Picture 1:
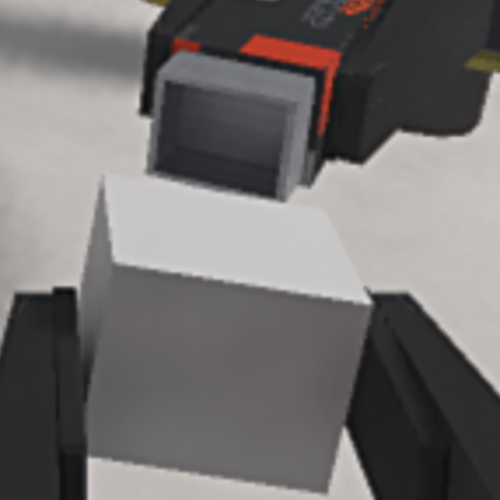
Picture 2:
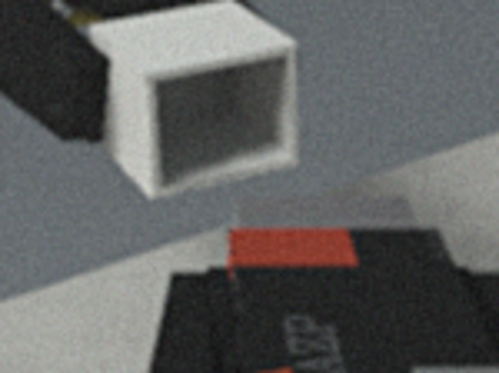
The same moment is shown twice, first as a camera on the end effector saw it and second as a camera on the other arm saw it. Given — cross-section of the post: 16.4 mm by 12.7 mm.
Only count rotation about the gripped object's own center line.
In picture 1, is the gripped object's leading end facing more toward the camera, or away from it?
away
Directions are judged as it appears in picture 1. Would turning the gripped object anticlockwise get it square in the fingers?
yes
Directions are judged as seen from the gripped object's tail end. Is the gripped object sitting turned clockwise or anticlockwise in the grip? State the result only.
clockwise
